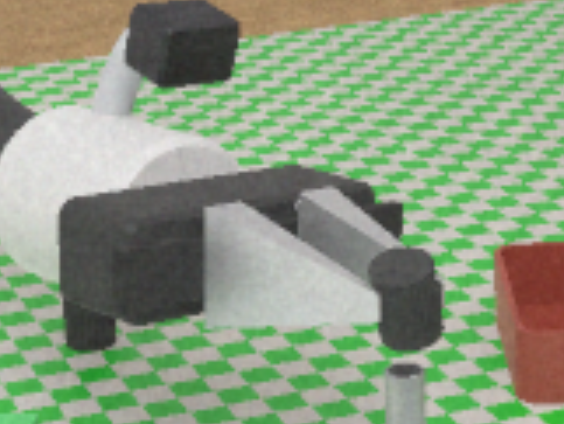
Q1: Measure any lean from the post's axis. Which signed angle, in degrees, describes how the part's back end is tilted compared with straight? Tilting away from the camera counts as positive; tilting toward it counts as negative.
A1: -16.2°

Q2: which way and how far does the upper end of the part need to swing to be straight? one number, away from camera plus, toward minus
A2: +16.2°

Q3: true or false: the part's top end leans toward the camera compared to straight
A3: true

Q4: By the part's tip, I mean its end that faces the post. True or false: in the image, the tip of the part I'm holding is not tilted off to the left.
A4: True

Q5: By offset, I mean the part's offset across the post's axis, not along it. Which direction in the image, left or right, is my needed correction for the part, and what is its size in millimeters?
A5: Left, 2 mm
